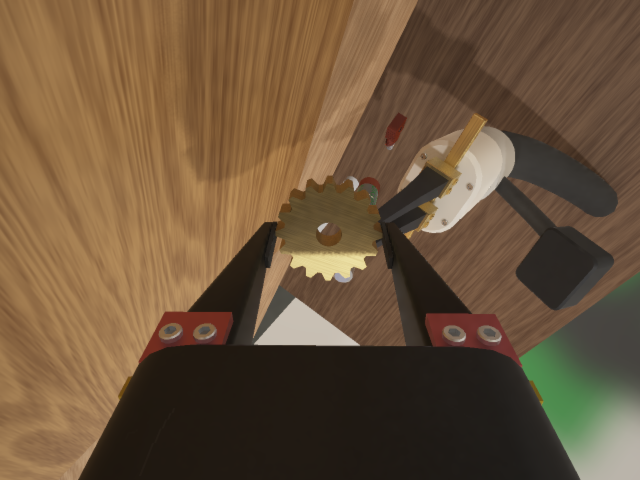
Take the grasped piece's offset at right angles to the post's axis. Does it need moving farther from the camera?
Yes.
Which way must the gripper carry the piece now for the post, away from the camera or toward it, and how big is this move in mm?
Away from the camera, 31 mm.
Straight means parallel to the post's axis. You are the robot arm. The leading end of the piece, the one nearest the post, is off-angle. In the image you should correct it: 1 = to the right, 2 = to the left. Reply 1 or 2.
1
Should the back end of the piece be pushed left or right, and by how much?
Left, 10°
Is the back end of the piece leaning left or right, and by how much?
Right, 10°
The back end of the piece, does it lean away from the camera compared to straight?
No
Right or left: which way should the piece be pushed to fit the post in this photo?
It should be pushed to the right.
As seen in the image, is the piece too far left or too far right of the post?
Too far left
